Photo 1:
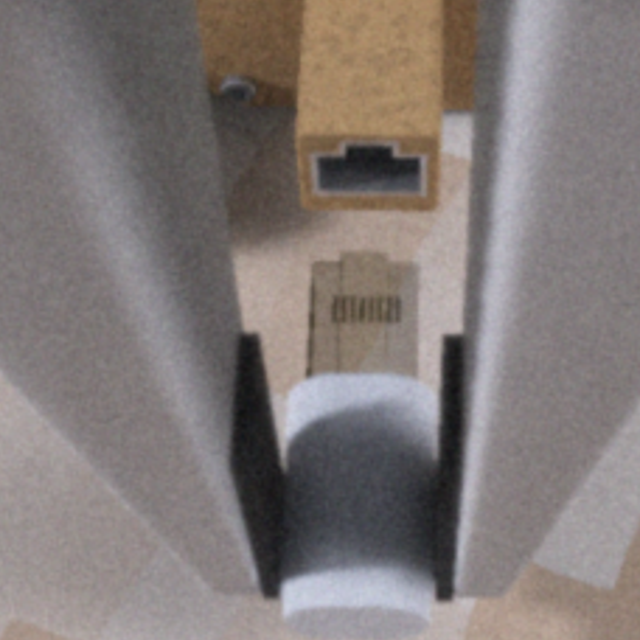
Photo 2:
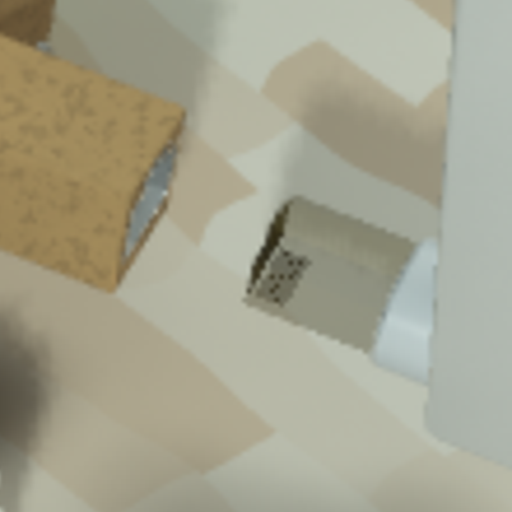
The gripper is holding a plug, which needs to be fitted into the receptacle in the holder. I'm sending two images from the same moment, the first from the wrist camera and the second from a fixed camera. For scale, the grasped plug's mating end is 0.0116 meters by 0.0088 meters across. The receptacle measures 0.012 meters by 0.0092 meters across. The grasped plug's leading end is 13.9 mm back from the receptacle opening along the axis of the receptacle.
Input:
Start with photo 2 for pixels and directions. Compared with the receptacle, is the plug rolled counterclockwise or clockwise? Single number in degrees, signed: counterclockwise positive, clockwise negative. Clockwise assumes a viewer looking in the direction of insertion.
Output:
+0.7
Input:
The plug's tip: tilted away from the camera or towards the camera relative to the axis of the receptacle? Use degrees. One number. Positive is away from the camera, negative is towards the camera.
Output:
0.0
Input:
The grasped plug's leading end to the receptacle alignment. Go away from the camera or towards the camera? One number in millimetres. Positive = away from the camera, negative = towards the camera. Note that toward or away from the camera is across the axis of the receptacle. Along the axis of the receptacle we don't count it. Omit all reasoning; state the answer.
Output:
0.0
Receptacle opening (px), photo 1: (369, 174)
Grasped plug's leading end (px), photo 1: (366, 276)
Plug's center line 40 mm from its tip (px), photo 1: (356, 622)
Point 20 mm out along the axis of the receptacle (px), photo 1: (364, 324)
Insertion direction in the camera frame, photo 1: [0.02, -0.92, 0.40]
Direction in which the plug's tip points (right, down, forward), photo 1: [0.02, -0.92, 0.40]
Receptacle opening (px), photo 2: (150, 201)
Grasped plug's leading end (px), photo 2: (268, 248)
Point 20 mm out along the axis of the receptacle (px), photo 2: (320, 269)
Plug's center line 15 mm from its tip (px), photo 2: (396, 299)
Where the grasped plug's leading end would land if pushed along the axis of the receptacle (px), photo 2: (150, 201)
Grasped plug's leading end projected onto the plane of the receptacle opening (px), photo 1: (369, 174)
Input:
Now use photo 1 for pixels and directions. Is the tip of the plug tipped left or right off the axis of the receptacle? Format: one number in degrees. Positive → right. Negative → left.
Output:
0.0
